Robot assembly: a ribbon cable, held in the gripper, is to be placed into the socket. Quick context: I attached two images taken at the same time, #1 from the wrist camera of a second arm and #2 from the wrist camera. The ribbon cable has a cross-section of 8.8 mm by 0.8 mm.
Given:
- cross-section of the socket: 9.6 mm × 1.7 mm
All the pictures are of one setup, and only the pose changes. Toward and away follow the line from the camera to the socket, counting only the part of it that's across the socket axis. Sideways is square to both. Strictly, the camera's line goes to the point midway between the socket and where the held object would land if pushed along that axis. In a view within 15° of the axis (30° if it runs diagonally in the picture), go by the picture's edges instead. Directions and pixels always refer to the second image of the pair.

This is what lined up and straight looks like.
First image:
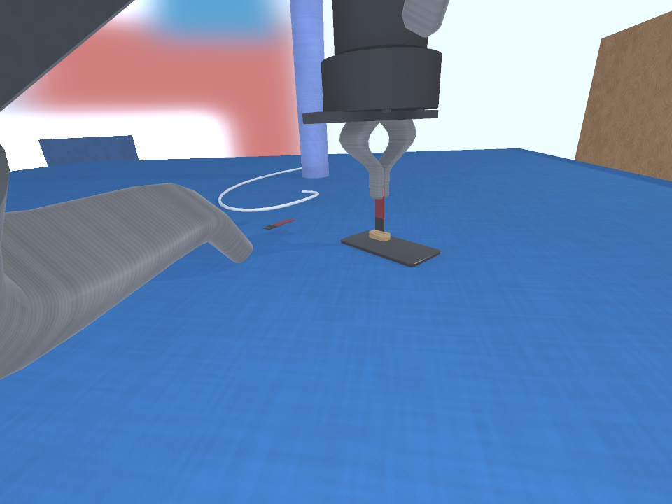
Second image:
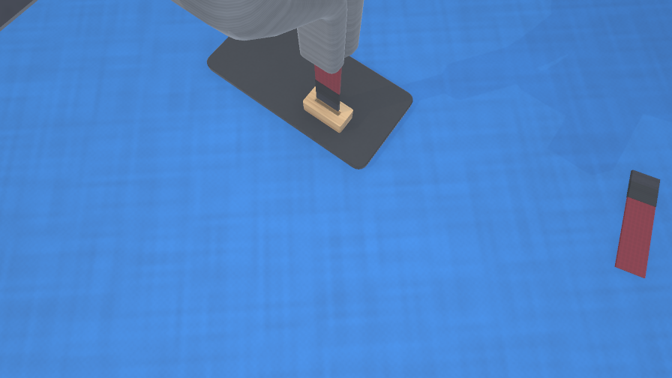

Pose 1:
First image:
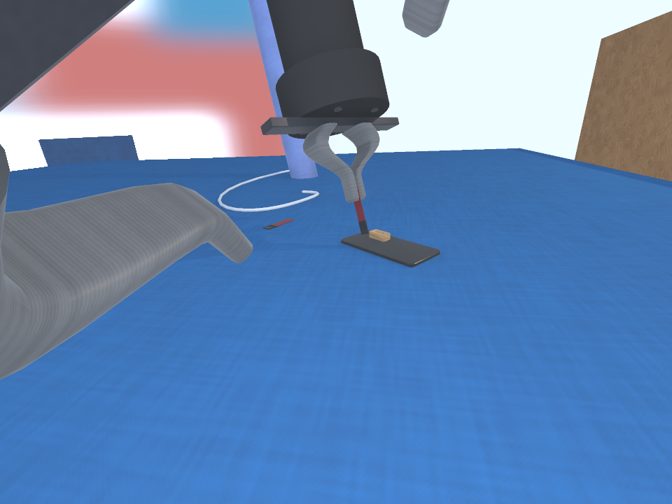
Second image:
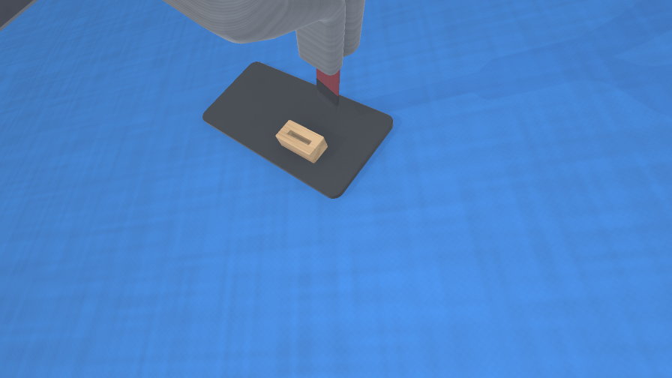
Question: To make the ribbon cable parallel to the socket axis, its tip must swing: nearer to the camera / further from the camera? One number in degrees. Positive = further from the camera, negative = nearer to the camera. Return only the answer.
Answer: -17
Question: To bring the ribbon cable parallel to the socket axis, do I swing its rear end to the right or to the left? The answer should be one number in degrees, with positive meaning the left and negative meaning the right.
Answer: 9
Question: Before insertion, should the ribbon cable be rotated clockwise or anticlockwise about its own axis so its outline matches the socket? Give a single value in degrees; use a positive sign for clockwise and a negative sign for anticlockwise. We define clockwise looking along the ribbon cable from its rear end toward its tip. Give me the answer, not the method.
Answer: -8
